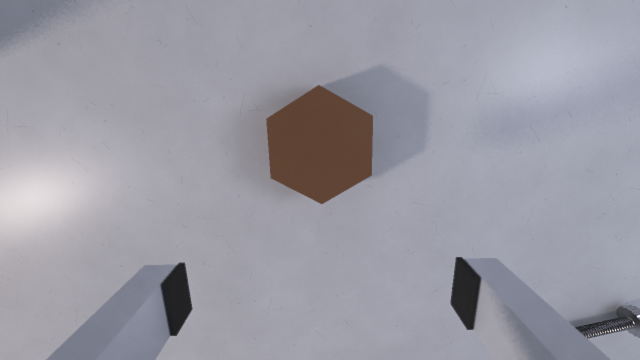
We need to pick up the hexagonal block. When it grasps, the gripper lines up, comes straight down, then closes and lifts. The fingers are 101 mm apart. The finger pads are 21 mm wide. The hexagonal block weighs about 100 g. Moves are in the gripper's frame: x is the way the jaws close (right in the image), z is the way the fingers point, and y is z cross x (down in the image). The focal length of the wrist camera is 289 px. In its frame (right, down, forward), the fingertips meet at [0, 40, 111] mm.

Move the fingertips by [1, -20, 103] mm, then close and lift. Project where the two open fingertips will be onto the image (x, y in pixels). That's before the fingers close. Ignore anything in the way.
[249, 171] and [391, 168]

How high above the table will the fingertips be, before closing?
12 mm

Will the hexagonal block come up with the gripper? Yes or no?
Yes
